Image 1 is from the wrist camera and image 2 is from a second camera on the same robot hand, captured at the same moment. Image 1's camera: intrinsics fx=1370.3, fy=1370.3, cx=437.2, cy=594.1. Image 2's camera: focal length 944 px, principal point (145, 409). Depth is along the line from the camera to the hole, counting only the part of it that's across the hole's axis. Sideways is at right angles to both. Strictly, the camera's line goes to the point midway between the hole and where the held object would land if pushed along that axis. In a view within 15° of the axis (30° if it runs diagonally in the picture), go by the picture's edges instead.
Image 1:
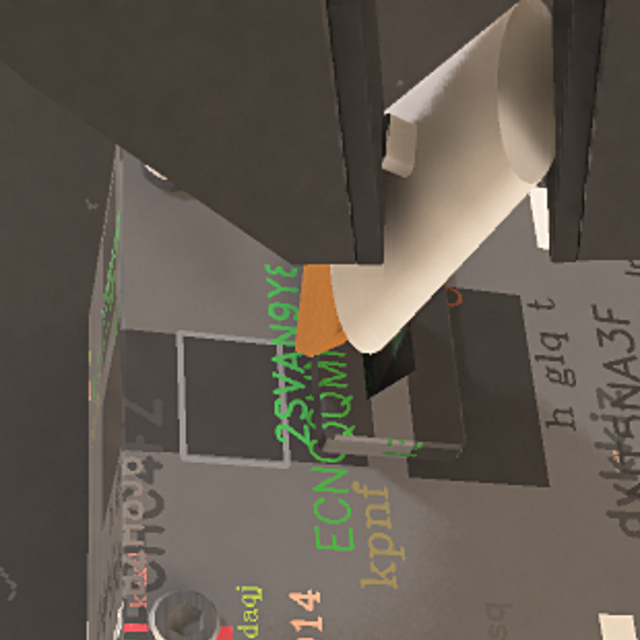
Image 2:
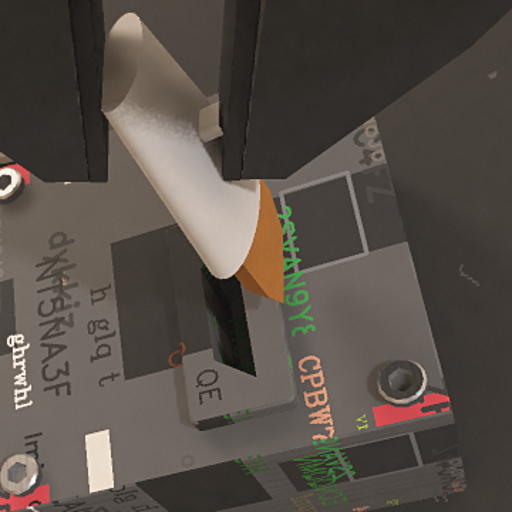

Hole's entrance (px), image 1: (383, 305)
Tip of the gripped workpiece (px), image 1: (311, 294)
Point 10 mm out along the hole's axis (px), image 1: (409, 247)
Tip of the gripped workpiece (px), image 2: (276, 269)
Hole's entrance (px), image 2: (225, 308)
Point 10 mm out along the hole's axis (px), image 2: (205, 276)
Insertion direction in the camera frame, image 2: [0.35, 0.36, 0.86]
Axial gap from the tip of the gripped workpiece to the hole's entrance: 3.3 mm
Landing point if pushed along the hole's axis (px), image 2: (281, 279)
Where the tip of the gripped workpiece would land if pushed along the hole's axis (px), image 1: (304, 312)

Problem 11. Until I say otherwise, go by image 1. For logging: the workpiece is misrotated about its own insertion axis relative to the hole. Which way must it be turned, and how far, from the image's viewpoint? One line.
counterclockwise 6 degrees

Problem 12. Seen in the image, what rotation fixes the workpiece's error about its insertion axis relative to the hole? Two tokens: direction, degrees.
anticlockwise 6

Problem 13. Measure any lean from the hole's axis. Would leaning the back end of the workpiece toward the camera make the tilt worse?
Yes

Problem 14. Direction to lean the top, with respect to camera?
Away from the camera.

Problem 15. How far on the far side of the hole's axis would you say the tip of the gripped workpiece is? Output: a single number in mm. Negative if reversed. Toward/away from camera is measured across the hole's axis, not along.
-5.5
